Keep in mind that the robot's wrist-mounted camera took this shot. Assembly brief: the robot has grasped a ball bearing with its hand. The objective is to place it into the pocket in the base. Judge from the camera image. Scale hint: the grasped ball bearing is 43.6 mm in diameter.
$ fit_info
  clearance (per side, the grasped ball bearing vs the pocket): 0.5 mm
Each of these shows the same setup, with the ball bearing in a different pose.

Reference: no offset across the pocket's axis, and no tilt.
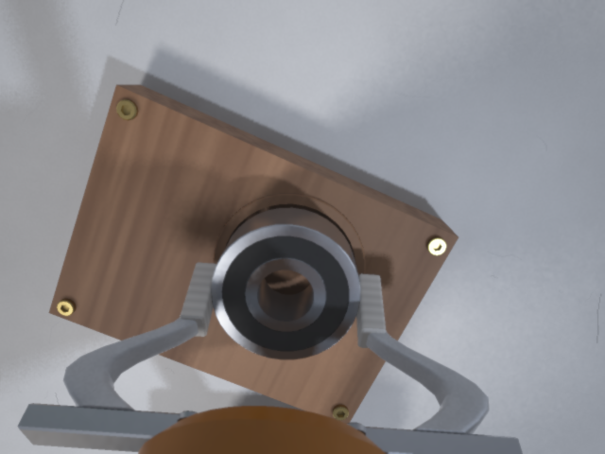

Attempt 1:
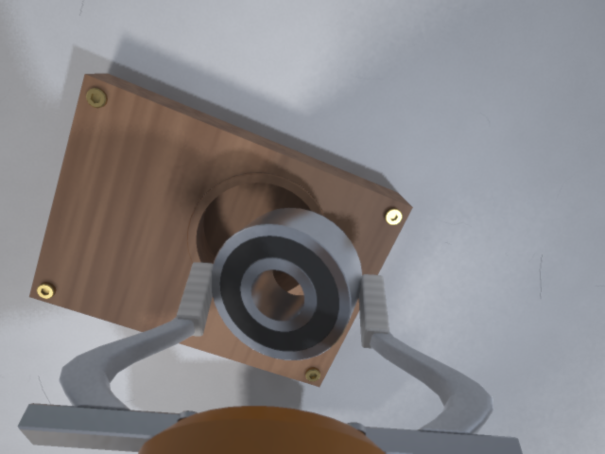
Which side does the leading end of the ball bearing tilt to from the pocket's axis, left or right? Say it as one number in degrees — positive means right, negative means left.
21
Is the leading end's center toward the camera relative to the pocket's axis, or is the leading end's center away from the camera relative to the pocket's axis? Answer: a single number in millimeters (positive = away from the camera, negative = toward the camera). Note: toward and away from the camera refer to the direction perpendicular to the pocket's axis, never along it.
3.5
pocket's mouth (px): (258, 243)

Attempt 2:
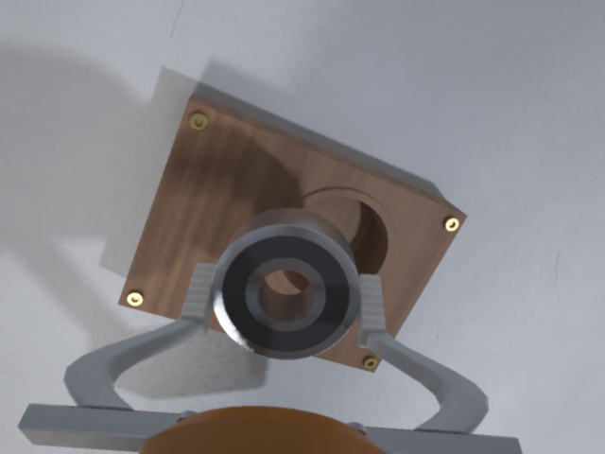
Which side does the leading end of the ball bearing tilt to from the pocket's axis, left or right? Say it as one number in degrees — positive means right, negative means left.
8
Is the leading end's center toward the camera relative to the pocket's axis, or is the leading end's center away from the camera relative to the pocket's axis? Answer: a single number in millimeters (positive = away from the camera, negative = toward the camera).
-13.7
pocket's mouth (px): (334, 249)
